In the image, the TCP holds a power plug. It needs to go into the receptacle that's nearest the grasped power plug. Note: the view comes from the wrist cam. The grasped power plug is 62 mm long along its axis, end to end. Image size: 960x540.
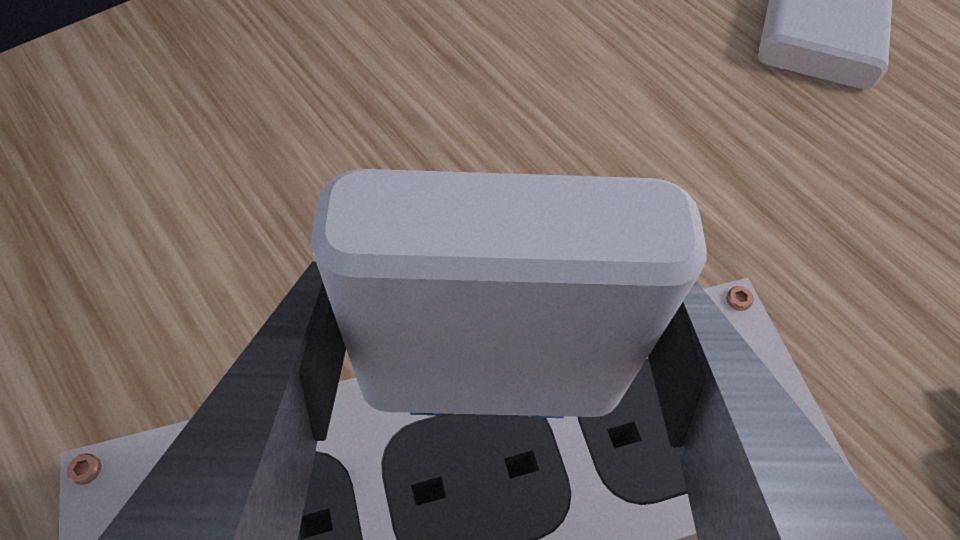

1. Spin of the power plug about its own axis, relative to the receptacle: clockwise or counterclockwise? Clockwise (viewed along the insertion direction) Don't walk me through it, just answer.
Clockwise

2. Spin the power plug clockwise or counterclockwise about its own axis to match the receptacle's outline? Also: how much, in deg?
Counterclockwise, 17°

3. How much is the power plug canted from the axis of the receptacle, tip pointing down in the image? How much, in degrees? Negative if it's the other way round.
1

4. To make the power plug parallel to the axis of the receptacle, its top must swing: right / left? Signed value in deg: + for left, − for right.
0

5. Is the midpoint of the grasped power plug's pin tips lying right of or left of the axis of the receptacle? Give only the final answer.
Right

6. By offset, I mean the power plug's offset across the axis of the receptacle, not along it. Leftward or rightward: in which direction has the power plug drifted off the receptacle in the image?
Rightward

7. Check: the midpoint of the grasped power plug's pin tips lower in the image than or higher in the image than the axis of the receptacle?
Higher

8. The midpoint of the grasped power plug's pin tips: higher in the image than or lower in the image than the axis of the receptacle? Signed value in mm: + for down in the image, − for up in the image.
-5.4

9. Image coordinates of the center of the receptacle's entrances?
(475, 477)

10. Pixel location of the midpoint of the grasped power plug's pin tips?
(487, 407)

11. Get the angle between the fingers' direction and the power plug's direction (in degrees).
70°

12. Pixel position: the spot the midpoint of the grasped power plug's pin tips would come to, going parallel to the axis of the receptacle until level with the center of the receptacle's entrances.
(482, 453)

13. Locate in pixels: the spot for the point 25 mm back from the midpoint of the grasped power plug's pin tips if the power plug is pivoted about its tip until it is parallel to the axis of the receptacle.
(492, 356)

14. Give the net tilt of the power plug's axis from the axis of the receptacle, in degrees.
1°
